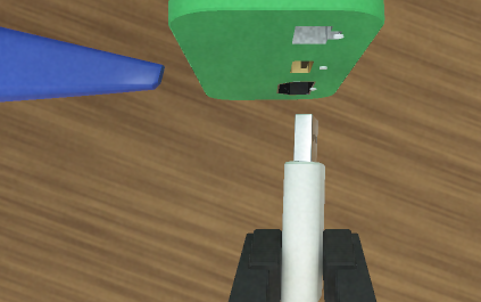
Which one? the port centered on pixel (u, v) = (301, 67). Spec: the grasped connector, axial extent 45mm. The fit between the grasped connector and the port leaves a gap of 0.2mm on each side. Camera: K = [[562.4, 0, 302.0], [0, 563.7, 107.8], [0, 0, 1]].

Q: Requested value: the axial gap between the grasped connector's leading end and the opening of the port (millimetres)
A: 10.3
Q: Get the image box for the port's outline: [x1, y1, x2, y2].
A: [289, 61, 314, 72]
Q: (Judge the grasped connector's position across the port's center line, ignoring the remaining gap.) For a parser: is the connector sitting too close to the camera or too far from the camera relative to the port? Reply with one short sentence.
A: It is too far from the camera.
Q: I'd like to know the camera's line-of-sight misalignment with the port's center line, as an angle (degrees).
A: 77
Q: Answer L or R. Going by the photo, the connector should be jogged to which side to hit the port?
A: L
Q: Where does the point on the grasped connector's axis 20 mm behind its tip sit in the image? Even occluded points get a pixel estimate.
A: (304, 194)
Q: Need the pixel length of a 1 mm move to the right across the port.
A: 4.2
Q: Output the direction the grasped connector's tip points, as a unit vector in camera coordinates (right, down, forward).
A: [0.03, -0.99, 0.14]
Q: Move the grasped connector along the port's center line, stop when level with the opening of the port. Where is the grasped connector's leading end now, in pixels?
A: (305, 77)
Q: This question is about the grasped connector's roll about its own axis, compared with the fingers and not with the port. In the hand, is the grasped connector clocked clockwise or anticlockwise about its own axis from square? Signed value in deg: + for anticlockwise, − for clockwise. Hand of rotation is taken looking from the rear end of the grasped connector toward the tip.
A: 8
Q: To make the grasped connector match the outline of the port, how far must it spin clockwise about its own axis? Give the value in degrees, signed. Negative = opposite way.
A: 12
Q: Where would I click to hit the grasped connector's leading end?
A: (306, 116)
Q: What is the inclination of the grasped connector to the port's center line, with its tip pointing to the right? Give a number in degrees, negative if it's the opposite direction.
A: 3
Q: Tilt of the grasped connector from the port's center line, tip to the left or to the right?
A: right
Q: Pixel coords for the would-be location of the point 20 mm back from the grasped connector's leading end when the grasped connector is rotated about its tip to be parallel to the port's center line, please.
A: (308, 194)
